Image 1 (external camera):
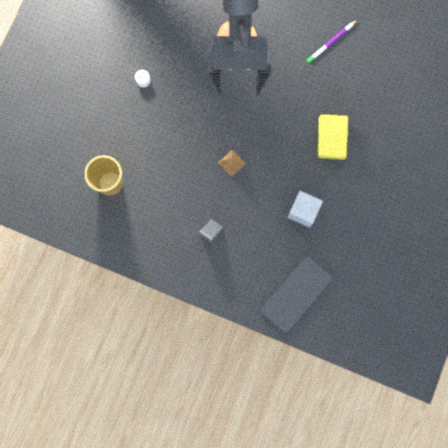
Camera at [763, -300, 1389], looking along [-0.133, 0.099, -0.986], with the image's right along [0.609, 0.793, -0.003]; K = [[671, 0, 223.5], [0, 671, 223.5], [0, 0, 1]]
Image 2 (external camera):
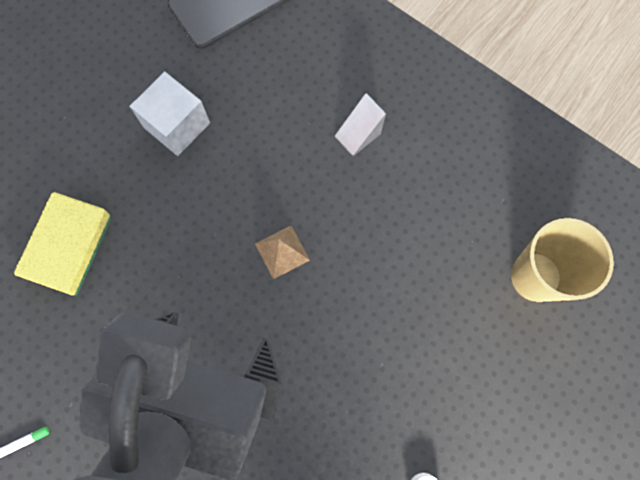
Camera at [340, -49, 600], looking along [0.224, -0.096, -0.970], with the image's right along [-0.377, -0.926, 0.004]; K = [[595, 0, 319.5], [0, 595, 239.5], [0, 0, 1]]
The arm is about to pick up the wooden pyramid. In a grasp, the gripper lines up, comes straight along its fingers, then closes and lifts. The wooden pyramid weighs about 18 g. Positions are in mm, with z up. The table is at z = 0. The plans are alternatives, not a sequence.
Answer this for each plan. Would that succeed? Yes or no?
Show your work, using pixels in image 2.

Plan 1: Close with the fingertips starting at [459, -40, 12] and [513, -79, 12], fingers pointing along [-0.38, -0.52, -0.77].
Open fingertips: [263, 279] and [280, 216]
Their height above the table: 12 mm
Way in: clear.
The fingers overlap it by 15 mm from their tips.
They meet a corner or a slope.
That's too steep for friction to hold.
Answer: No

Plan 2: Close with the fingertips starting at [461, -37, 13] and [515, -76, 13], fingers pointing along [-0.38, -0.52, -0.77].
Open fingertips: [260, 278] and [277, 215]
Their height above the table: 13 mm
Way in: clear.
The fingers overlap it by 11 mm from their tips.
They meet a corner or a slope.
That's too steep for friction to hold.
Answer: No

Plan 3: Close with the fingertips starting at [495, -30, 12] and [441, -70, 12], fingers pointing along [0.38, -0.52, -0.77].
Open fingertips: [242, 250] and [298, 284]
Their height above the table: 12 mm
Way in: clear.
The fingers overlap it by 3 mm from their tips.
They meet a corner or a slope.
That's too steep for friction to hold.
Answer: No

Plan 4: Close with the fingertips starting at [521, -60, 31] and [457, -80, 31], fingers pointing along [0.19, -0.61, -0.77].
Open fingertips: [258, 211] and [301, 262]
Their height above the table: 31 mm
Way in: clear.
The fingers overlap it by 17 mm from their tips.
Width at the pads: 20 mm
Once gripped, the pads press on it about 25° from head-on.
Weight: about 18 g
Center of mass: [281, 249]
The pads can hold that.
Answer: Yes

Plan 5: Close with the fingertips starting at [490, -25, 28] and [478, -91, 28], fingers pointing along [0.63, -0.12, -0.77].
Open fingertips: [237, 252] and [304, 239]
Their height above the table: 28 mm
Way in: clear.
The fingers overlap it by 16 mm from their tips.
Width at the pads: 23 mm
Once gripped, the pads press on it about 25° from head-on.
Weight: about 18 g
Center of mass: [281, 249]
The pads can hold that.
Answer: Yes

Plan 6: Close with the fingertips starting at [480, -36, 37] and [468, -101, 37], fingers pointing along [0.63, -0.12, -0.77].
Open fingertips: [249, 255] and [317, 242]
Their height above the table: 37 mm
Way in: clear.
The fingers overlap it by 4 mm from their tips.
They meet a corner or a slope.
That's too steep for friction to hold.
Answer: No

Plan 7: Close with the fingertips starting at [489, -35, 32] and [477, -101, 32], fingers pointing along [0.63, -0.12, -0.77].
Open fingertips: [246, 249] and [313, 236]
Their height above the table: 32 mm
Way in: clear.
The fingers overlap it by 14 mm from their tips.
Width at the pads: 19 mm
Once gripped, the pads press on it about 25° from head-on.
Weight: about 18 g
Center of mass: [281, 249]
The pads can hold that.
Answer: Yes

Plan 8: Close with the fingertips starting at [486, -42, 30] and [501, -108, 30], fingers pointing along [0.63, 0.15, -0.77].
Open fingertips: [255, 250] and [311, 212]
Their height above the table: 30 mm
Way in: clear.
The fingers overlap it by 21 mm from their tips.
Width at the pads: 21 mm
Once gripped, the pads press on it about 25° from head-on.
Weight: about 18 g
Center of mass: [281, 249]
The pads can hold that.
Answer: Yes
